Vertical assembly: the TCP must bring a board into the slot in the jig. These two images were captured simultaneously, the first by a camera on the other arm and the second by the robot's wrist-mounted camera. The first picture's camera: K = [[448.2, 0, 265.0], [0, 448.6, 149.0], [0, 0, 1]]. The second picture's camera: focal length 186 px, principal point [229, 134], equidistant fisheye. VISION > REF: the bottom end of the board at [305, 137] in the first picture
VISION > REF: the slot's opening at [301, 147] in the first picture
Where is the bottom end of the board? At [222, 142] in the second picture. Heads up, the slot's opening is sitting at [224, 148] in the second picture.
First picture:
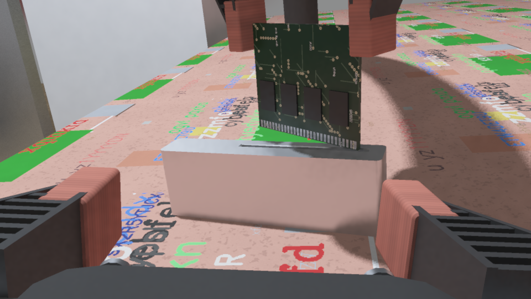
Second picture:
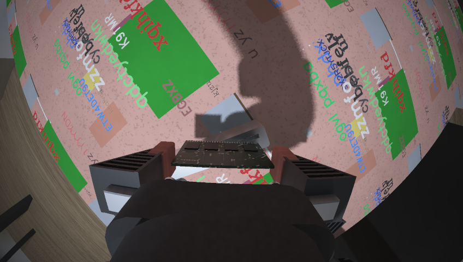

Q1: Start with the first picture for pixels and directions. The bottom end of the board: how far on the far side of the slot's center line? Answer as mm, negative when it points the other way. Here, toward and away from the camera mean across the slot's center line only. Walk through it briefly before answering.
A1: The first picture: leading end at [305, 137], slot at [301, 147]
The second picture: leading end at [222, 142], slot at [224, 148]
Let g be the gap along the axis, d the offset away from the first picture's camera, and s the offset to the right in the first picture
s ≈ 2.1 mm
In the first picture it looks 4.7 mm out along the axis: 0.94 g + 0.34 d = 4.7
In the second picture it looks -5.0 mm out along the axis: 0.31 g - 0.73 d - 0.61 s = -5.0
Solving: g = 2.7 mm, d = 6.3 mm
Final answer: 6.3
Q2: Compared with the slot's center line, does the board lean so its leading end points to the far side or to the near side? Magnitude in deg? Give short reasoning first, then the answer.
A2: If it were straight, the board would be seen about 72° from end-on
It's seen about 71° from end-on
Its tail end leans 72 - 71 = 1° to the near side, so its leading end points to the far side
Final answer: Far side, 1 deg
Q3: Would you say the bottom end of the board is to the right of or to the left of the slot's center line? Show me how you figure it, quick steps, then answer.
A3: Leading end at [305, 137], slot at [301, 147]
Gap along the axis ≈ 2.7 mm
Pushed straight in, it lands at [305, 142]
Its miss has a component of 4.6 px right
Scale that way ≈ 2.16 px/mm
Offset = 4.6 / 2.16 = 2.1 mm
Final answer: Right
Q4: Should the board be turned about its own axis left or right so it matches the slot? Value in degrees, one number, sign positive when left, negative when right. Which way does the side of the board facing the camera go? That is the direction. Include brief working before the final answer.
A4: Across its leading end, its midline runs from [261, 126] to [357, 149]
Matched to the slot, that would run from [248, 133] to [367, 141]
So it's rolled about 24° left
Final answer: -24
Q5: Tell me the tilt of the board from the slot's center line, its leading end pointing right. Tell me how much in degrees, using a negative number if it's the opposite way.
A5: -2
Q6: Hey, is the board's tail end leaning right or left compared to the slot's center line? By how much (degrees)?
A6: Right, 2 deg
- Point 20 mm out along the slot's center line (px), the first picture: [298, 105]
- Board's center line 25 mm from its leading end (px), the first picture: [303, 84]
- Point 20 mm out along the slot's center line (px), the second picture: [224, 156]
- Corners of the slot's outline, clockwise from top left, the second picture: [191, 158], [258, 134], [259, 137], [193, 161]
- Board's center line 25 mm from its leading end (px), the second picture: [222, 152]
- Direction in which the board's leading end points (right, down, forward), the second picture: [-0.05, -0.23, 0.97]
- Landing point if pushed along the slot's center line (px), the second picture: [222, 141]
